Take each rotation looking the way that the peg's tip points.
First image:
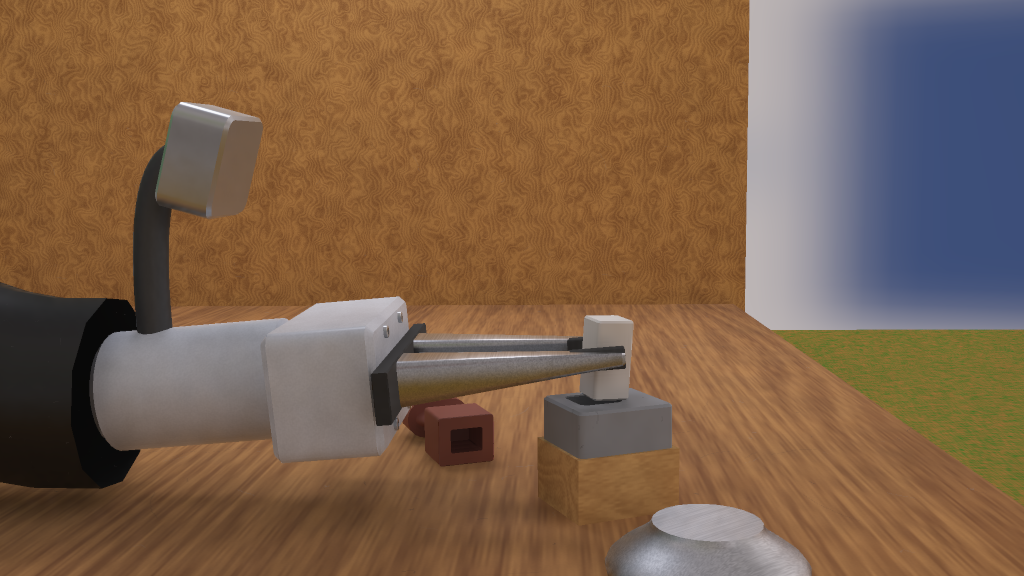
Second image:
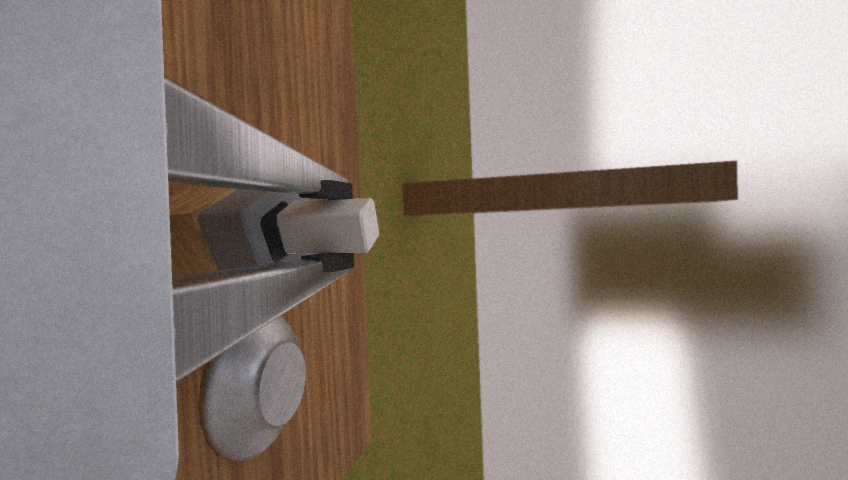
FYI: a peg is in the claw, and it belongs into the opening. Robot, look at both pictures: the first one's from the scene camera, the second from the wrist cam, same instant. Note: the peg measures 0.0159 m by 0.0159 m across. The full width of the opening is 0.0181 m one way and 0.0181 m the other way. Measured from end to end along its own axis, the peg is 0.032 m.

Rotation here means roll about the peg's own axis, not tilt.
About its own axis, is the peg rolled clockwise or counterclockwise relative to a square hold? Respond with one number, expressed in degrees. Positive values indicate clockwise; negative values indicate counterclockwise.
-23

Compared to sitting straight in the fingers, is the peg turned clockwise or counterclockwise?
counterclockwise
